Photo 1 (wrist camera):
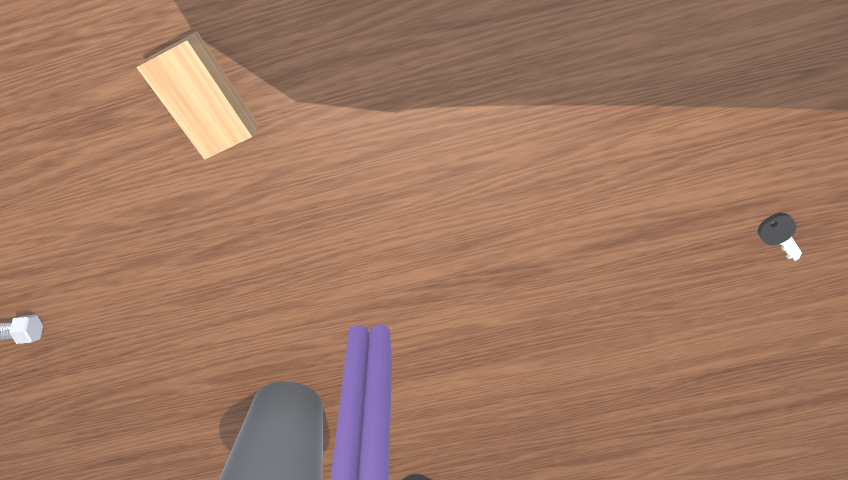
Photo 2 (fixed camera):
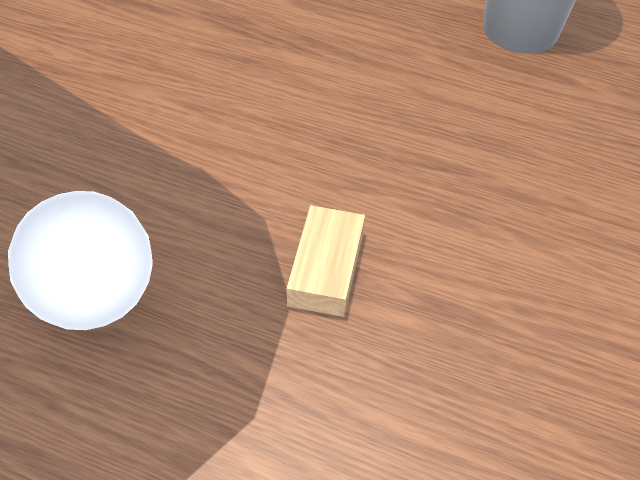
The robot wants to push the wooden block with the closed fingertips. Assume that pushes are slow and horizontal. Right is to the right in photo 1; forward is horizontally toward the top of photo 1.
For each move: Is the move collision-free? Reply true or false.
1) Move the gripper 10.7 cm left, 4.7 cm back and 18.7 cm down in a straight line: true
